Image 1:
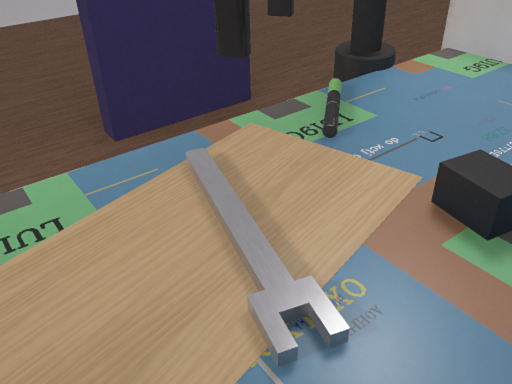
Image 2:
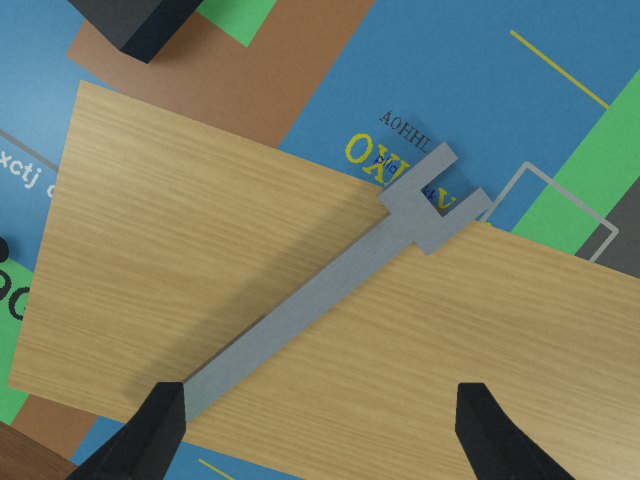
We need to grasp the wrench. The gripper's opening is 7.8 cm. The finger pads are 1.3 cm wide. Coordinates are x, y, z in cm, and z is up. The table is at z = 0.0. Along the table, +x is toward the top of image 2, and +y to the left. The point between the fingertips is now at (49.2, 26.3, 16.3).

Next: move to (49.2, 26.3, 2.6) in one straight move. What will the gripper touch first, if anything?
Nothing

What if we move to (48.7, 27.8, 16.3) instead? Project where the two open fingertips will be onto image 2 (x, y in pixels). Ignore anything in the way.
(134, 420) and (403, 421)

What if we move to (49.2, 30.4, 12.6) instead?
(101, 351) and (314, 351)

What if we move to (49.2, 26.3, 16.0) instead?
(188, 400) and (452, 401)

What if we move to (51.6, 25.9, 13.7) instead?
(214, 298) and (449, 299)

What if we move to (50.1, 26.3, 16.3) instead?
(183, 378) and (457, 379)

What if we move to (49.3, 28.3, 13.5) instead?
(147, 359) and (373, 360)

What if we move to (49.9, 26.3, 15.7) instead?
(190, 372) and (450, 372)
